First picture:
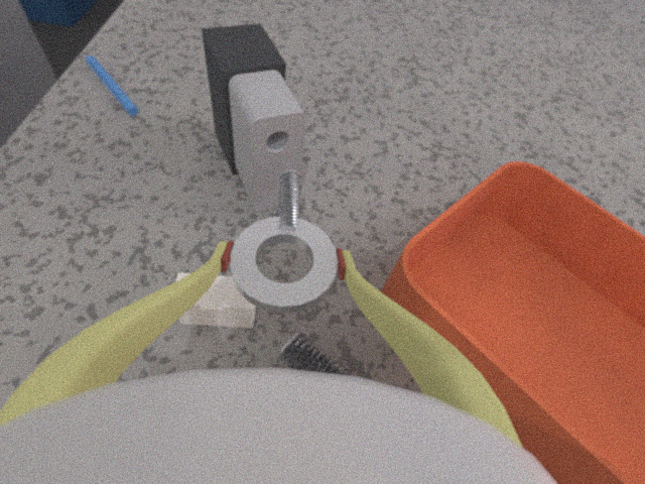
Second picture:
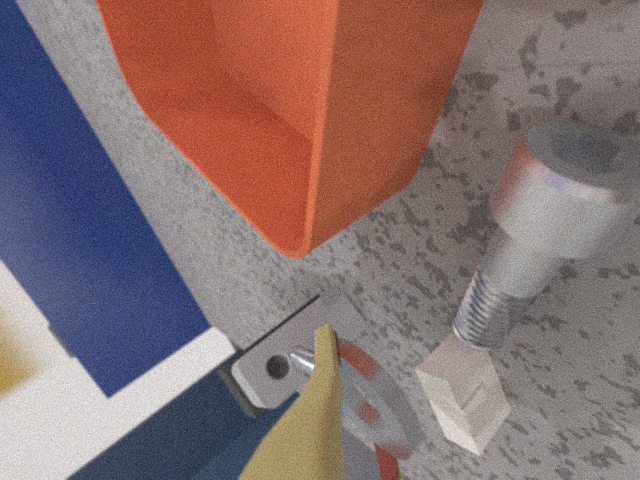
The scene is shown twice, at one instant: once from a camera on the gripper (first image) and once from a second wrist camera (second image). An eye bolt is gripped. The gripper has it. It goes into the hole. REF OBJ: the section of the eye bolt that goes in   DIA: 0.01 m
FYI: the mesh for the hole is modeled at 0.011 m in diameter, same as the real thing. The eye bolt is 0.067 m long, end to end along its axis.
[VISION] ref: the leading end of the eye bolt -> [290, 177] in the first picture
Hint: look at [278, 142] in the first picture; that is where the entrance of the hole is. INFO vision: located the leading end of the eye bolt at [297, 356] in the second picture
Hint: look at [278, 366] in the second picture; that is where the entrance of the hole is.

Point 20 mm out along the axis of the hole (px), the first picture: [293, 171]
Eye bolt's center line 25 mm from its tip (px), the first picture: [287, 219]
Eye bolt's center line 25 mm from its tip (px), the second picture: [329, 374]
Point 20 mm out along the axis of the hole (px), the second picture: [288, 362]
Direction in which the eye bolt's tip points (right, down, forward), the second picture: [-0.50, 0.00, 0.86]
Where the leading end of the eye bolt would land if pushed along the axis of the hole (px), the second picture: [287, 360]
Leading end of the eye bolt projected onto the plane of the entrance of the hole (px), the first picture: [276, 150]
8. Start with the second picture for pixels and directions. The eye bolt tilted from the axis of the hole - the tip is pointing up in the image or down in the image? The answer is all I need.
Up
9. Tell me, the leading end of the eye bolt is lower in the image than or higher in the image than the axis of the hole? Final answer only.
Higher
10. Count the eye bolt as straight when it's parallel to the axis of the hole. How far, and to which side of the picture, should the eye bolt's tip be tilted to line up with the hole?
14.1° to the right
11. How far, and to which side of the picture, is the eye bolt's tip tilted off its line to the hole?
14.1° to the left
